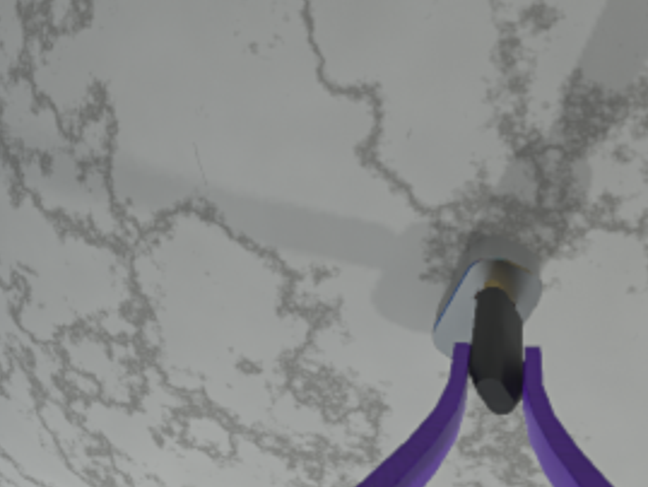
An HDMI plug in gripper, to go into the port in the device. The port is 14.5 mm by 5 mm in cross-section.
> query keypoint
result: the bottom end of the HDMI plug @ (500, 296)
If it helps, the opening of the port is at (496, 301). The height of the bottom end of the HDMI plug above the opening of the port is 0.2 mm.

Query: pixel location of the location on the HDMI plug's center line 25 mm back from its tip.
(498, 339)

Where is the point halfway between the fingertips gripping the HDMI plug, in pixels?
(497, 354)

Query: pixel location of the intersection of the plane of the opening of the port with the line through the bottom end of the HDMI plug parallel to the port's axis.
(500, 296)

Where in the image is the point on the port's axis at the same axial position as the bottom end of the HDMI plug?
(496, 301)

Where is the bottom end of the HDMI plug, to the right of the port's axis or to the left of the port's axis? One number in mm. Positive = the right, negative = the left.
+1

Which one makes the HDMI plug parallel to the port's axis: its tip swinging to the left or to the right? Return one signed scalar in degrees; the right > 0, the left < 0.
0.0

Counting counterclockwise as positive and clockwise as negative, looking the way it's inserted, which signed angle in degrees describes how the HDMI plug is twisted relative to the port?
-33.9°

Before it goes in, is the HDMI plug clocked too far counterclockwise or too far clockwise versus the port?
clockwise

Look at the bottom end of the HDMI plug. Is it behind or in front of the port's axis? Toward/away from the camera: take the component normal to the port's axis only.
In front

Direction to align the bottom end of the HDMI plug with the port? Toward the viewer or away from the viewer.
Away
